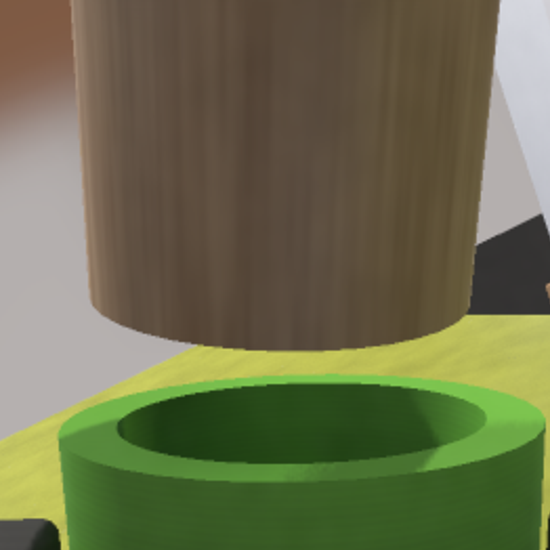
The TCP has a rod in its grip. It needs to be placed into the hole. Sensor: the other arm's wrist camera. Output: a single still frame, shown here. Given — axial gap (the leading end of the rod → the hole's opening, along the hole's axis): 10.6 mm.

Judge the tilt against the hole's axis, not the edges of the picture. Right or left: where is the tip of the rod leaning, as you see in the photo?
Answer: left
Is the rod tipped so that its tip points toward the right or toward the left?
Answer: Its tip points toward the left.
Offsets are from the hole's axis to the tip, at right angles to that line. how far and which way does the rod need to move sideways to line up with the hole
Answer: 1 mm right
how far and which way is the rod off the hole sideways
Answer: 1 mm left
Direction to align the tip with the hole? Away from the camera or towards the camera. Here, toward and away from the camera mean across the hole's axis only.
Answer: away
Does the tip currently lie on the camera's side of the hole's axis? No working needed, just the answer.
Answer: yes
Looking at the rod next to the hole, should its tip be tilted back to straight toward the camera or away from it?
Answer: Its tip should be tilted back toward the camera.
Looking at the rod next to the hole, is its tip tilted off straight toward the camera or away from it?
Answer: Its tip is tilted off away from the camera.
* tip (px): (280, 293)
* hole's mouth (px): (301, 416)
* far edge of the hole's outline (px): (299, 383)
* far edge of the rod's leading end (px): (281, 250)
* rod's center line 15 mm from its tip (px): (284, 87)
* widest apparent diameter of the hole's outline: 369 px
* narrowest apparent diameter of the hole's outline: 80 px
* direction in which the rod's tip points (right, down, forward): [-0.03, 0.89, 0.46]
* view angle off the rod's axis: 75°
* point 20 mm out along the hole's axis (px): (294, 166)
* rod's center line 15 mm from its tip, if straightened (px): (273, 86)
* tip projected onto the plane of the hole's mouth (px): (284, 425)
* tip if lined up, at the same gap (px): (297, 288)
